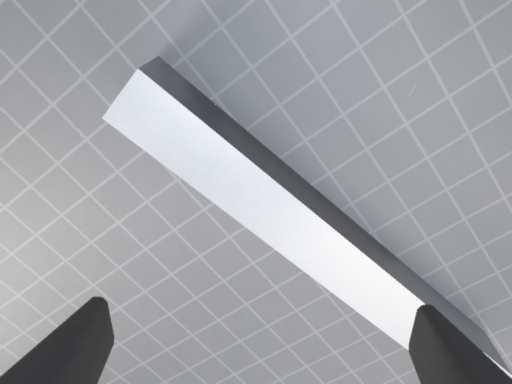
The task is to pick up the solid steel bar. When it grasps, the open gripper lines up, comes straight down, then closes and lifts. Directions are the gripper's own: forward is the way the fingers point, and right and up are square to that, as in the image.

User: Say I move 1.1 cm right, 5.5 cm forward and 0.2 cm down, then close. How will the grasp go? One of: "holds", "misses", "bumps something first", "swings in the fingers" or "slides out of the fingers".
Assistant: swings in the fingers
